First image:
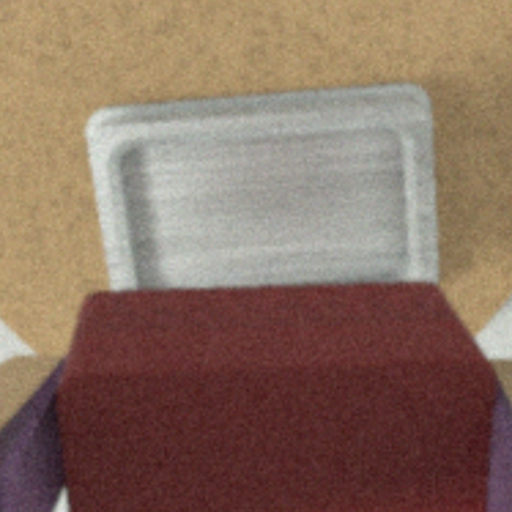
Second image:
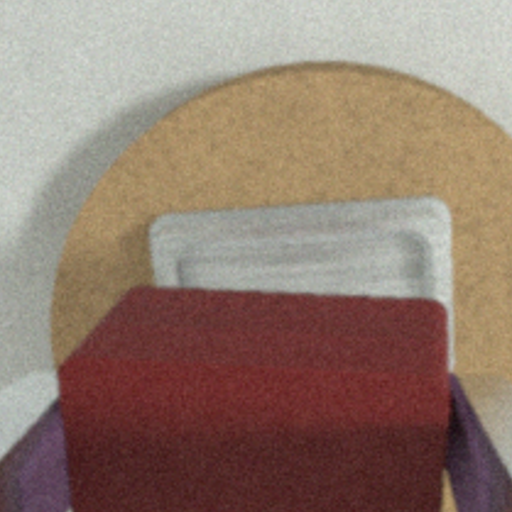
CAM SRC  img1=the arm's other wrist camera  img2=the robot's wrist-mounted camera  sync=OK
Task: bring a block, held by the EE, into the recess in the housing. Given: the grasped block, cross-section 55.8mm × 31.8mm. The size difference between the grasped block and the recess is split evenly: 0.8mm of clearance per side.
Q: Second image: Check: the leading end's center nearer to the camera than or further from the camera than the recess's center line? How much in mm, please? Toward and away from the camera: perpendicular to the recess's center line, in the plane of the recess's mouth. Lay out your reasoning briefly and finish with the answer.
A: The second image: leading end at (284, 376), recess at (303, 314)
The first image: leading end at (266, 380), recess at (267, 220)
Let g be the gap along the axis, d the offset away from the second image's camera, and s the offset to the right in the second image
s ≈ -2.2 mm
In the second image it looks 11.2 mm out along the axis: 0.33 g + 0.94 d + 0.01 s = 11.2
In the first image it looks 25.0 mm out along the axis: 0.27 g - 0.96 d - 0.03 s = 25.0
Solving: g = 60.0 mm, d = -9.1 mm
Final answer: nearer, 9.1 mm

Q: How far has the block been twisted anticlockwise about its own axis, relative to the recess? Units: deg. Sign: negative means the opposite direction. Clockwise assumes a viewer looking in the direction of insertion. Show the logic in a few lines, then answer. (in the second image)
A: Across its leading end, its midline runs from (131, 368) to (441, 385)
Matched to the recess, that would run from (132, 380) to (441, 372)
So it's rolled about 5° clockwise
Final answer: -5

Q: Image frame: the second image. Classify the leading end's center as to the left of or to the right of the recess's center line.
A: left

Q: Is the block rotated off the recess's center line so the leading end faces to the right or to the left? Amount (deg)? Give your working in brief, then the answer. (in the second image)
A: Leading end at (284, 376)
30 mm back along its center line: (254, 457)
If it were straight, that would be at (272, 455)
The difference has a component of 17.3 px to the left
At about 6.79 px/mm, that's 17.3 / 6.79 = 2.5 mm
Its rear end leans asin(2.5 / 30) = 5° that way, so its leading end points to the right
Final answer: right, 5°
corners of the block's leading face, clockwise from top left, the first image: (82, 292), (441, 282), (433, 459), (96, 476)
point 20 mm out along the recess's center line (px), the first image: (264, 249)
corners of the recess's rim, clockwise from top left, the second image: (172, 253), (424, 237), (429, 372), (190, 386)
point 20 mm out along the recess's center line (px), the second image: (299, 345)
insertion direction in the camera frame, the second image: [0.02, -0.38, 0.92]
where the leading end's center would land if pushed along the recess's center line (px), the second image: (299, 275)
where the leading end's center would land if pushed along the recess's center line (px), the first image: (272, 264)
